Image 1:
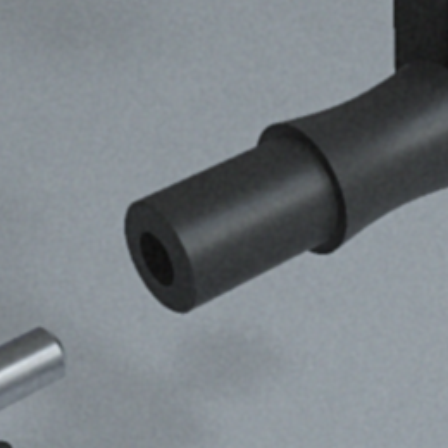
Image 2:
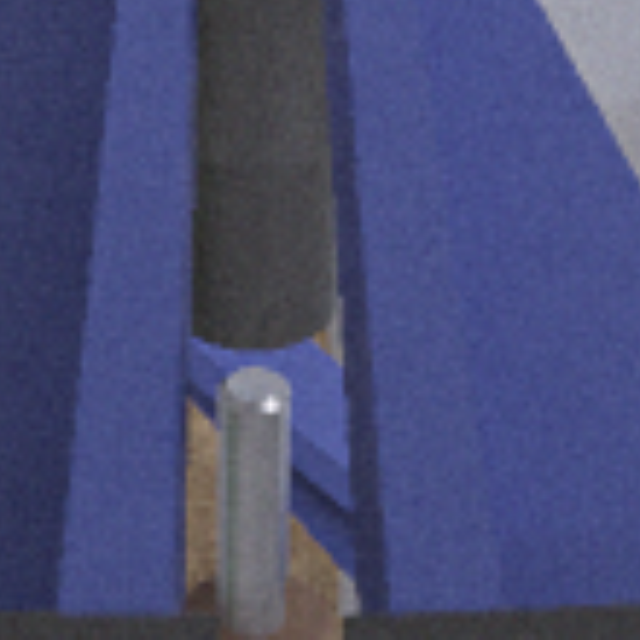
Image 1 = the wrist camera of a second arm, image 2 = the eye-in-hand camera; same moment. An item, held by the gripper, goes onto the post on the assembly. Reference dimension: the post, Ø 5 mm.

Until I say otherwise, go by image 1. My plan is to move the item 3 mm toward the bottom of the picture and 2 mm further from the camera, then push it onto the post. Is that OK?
Yes. It's already straight, so go ahead.
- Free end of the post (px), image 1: (56, 349)
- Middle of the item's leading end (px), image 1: (156, 259)
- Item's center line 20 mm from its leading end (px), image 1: (324, 177)
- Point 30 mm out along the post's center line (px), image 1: (317, 217)
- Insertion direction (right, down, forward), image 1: [-0.78, 0.38, -0.50]
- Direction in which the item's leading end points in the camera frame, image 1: [-0.78, 0.38, -0.50]
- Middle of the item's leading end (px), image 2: (253, 302)
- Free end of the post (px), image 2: (254, 384)
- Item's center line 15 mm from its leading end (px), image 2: (254, 125)
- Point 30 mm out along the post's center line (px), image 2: (256, 43)
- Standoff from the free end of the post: 11 mm
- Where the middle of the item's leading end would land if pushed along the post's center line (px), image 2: (252, 422)
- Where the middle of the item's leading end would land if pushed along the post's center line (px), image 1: (48, 311)
